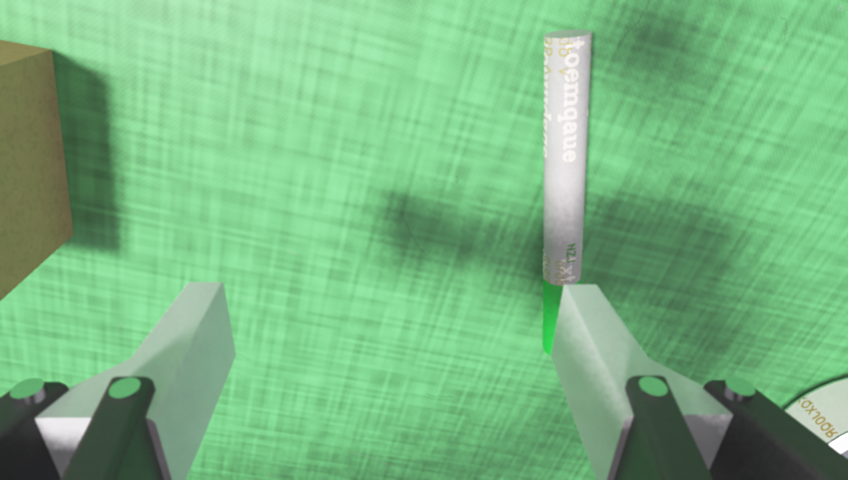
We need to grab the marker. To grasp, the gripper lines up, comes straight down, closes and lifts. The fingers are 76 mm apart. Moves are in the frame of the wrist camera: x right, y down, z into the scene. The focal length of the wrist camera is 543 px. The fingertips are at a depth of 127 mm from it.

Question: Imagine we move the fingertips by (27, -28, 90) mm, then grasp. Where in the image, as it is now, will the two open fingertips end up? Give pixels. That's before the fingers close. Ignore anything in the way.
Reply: (378, 217) and (568, 219)

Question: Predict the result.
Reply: A finger hits the marker on the way in.

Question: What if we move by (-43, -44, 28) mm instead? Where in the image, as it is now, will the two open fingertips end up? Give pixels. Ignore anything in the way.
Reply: (112, 151) and (384, 155)

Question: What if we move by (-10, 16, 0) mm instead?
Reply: (185, 392) and (513, 390)

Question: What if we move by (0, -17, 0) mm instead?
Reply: (230, 245) and (556, 249)

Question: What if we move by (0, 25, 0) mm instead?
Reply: (230, 431) and (556, 429)

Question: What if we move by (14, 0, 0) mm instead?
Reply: (289, 321) and (614, 322)

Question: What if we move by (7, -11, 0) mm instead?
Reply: (260, 273) and (586, 276)

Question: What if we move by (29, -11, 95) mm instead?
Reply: (385, 258) and (570, 260)
